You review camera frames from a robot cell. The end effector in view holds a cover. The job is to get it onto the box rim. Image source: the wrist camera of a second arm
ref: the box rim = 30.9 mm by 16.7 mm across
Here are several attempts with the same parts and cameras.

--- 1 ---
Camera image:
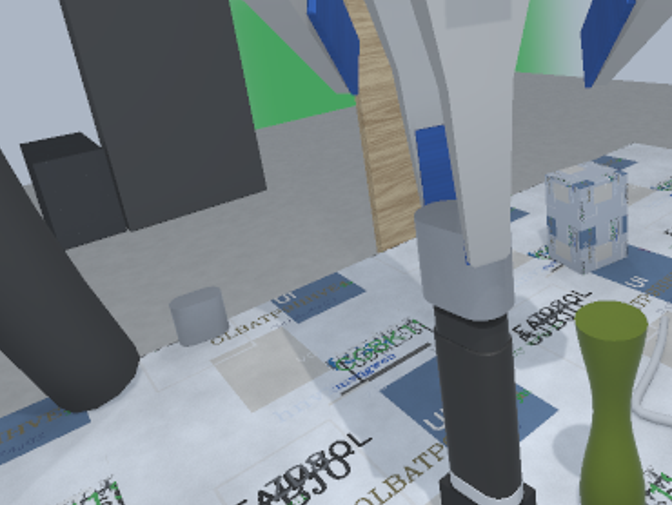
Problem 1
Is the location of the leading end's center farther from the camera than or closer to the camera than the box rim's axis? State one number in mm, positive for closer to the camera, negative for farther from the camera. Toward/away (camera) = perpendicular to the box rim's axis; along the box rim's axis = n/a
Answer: -0.2

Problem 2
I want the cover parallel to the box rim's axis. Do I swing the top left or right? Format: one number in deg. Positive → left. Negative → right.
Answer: 0

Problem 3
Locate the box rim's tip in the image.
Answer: (469, 309)

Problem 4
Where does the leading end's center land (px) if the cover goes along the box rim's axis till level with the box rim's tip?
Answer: (468, 309)

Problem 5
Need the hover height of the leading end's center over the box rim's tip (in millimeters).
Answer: 5.2

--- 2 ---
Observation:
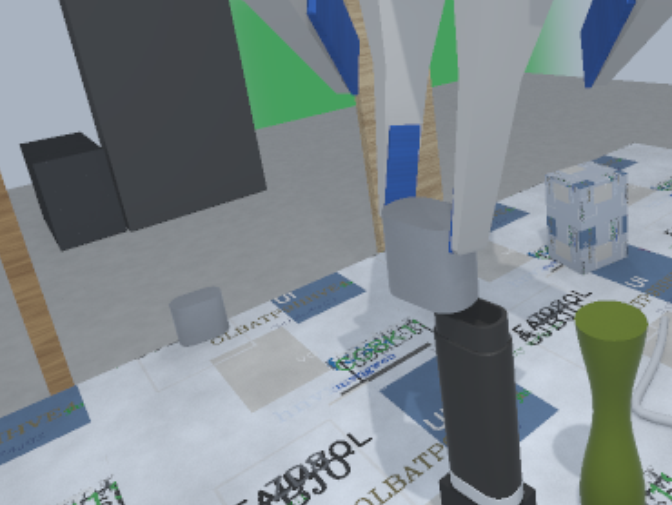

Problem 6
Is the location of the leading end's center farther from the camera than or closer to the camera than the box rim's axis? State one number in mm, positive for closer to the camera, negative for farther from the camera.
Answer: -7.4

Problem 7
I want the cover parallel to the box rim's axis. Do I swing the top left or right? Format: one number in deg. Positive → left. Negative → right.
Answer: +2

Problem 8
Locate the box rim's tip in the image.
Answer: (469, 309)

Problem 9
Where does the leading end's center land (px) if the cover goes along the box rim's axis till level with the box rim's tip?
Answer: (434, 302)

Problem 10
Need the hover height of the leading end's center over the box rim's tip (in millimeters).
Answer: 5.2

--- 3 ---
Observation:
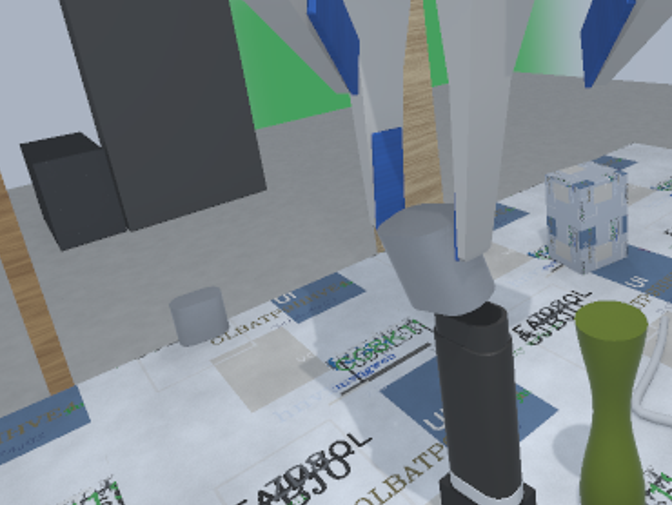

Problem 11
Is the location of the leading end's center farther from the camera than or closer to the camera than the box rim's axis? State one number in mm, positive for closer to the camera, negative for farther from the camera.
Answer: -2.4

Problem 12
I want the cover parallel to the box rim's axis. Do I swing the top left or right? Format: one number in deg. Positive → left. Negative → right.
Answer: -16

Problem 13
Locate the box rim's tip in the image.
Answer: (469, 309)

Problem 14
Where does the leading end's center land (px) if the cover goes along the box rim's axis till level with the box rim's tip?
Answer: (453, 307)

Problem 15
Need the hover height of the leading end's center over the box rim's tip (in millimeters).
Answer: 5.8

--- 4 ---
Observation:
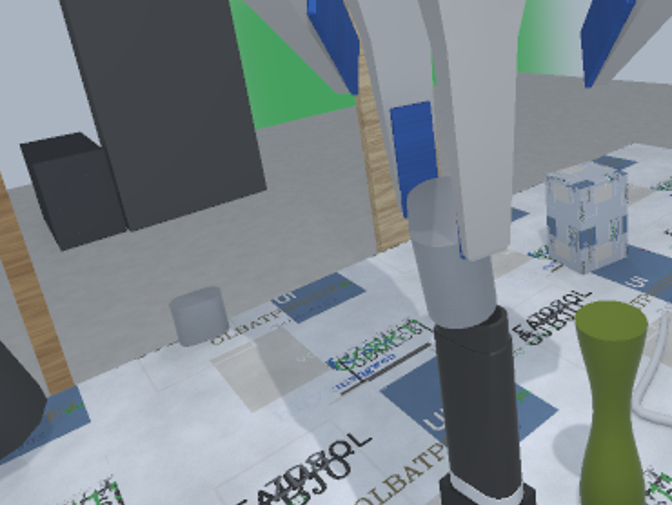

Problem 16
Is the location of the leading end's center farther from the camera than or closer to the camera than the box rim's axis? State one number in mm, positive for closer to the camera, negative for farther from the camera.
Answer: +17.7

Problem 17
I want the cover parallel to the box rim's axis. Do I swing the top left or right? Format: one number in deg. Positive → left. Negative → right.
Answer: -4

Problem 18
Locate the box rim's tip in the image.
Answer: (469, 309)

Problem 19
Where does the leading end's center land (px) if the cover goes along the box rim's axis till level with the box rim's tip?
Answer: (464, 337)

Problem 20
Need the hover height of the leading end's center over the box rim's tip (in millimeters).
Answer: 19.9
